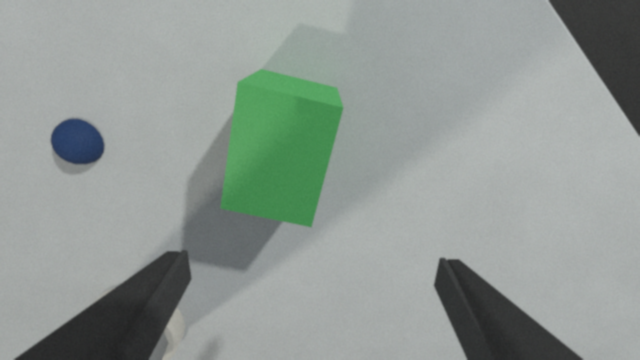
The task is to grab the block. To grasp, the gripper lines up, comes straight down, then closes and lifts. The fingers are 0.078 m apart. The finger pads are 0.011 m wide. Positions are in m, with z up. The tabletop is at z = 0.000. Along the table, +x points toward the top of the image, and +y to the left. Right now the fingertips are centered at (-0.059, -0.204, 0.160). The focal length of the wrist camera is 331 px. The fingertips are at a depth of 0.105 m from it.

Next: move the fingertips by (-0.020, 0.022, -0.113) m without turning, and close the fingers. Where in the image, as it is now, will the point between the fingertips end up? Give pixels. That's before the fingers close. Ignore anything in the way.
(284, 181)

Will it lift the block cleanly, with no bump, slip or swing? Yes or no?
Yes

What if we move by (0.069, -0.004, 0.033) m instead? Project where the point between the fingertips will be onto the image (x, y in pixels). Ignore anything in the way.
(336, 23)

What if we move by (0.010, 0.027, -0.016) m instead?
(236, 214)

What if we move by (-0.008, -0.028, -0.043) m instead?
(378, 220)

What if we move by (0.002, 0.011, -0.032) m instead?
(289, 212)

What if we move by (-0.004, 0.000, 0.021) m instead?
(312, 332)

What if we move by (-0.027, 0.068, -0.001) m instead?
(120, 328)
